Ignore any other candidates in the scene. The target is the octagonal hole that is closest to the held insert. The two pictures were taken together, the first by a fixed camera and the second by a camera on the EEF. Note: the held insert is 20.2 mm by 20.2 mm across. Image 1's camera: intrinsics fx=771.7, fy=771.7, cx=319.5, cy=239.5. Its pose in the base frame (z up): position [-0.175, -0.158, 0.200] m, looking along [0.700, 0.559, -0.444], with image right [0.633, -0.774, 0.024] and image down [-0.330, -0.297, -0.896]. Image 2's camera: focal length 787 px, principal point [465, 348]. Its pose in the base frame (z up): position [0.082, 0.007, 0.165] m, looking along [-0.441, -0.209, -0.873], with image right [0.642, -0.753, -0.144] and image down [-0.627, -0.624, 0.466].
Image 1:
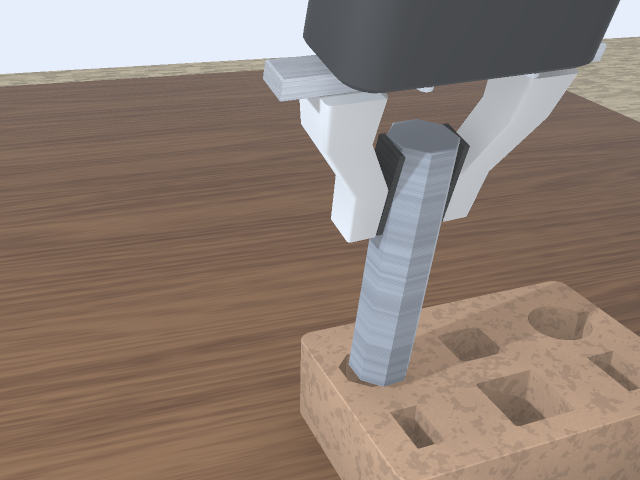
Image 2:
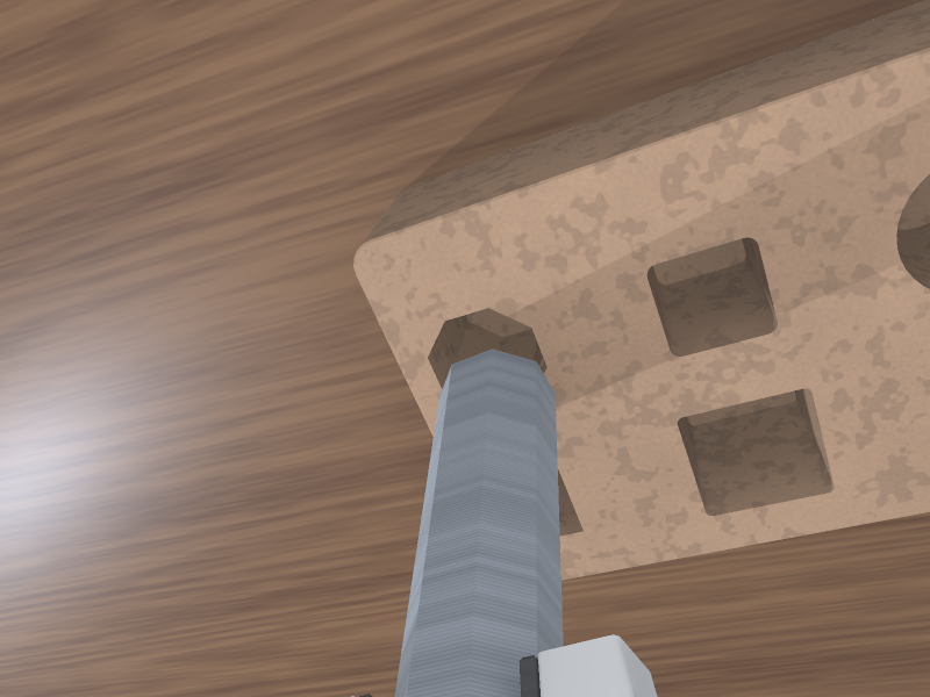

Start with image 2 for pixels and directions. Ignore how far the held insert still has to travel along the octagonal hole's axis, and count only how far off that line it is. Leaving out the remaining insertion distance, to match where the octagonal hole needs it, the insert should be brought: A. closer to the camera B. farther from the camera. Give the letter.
A
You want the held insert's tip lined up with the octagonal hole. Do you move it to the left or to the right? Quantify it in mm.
3.2 mm left
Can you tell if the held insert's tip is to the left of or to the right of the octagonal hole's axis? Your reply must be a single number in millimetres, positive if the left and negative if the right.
-3.2
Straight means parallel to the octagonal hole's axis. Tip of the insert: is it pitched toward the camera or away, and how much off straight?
Toward, 8°
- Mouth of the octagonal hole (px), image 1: [370, 367]
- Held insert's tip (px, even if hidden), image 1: [378, 365]
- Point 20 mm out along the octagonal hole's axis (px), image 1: [373, 320]
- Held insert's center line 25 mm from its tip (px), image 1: [389, 311]
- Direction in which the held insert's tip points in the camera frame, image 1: [-0.10, 0.81, 0.57]
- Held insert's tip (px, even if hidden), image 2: [497, 393]
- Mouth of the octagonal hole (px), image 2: [486, 362]
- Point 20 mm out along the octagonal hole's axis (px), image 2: [472, 419]
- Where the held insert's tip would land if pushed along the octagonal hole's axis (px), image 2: [499, 382]
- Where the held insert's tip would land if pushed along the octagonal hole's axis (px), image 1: [378, 374]
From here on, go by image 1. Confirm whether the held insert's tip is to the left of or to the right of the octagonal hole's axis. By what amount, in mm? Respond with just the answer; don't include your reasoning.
3.0 mm right
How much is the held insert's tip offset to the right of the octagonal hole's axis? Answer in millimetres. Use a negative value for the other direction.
3.0
